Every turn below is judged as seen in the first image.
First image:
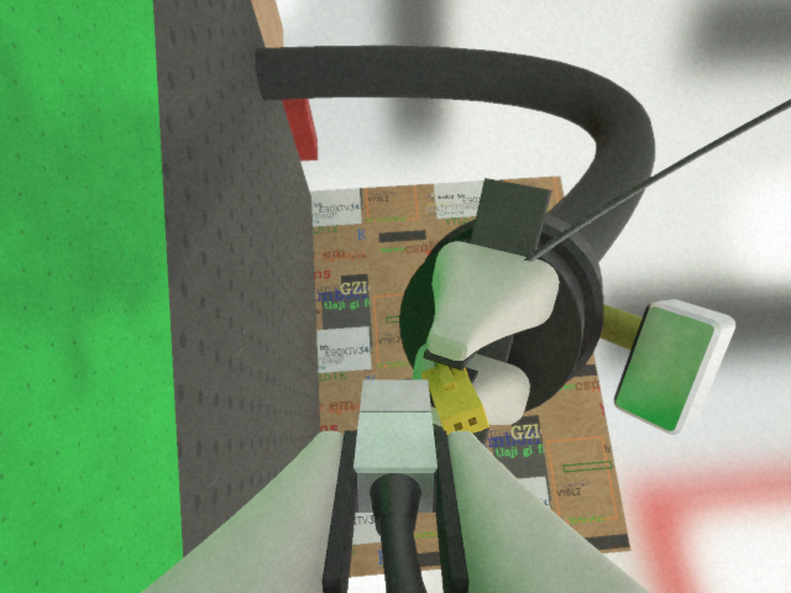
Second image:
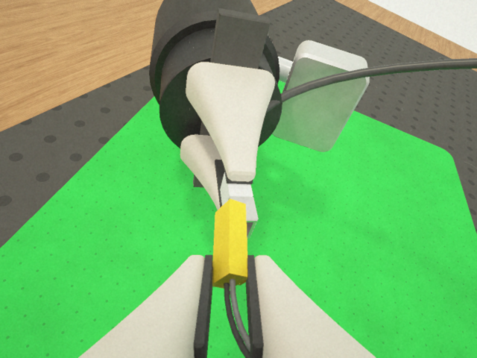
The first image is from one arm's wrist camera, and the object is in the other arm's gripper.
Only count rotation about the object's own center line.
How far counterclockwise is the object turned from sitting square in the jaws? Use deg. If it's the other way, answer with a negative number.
29

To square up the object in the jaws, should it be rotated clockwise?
Yes
